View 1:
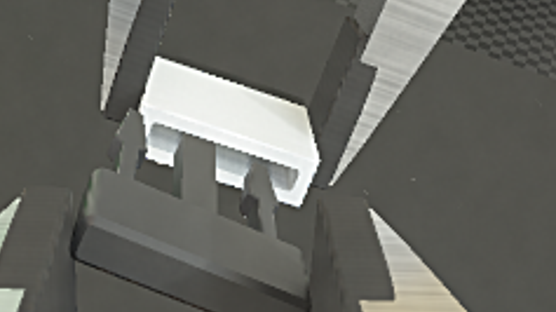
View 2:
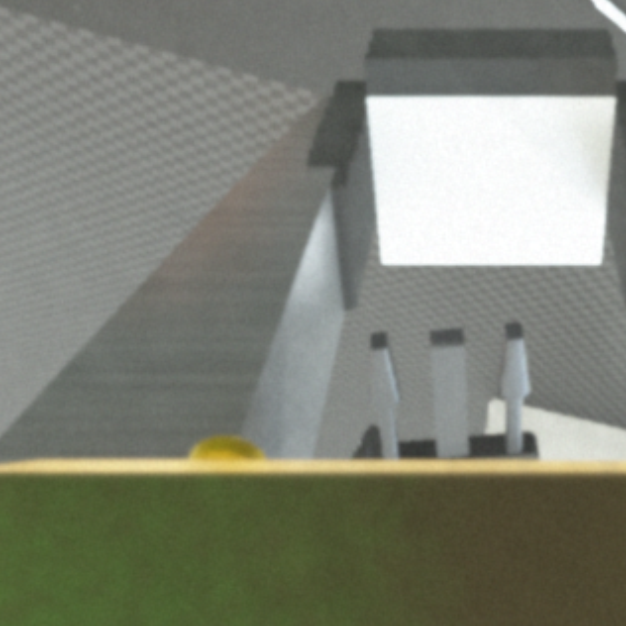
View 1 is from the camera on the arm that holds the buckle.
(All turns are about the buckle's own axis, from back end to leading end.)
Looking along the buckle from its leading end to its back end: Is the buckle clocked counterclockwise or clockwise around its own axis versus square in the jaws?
Counterclockwise
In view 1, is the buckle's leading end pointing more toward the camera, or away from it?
Away
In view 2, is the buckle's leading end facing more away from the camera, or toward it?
Toward
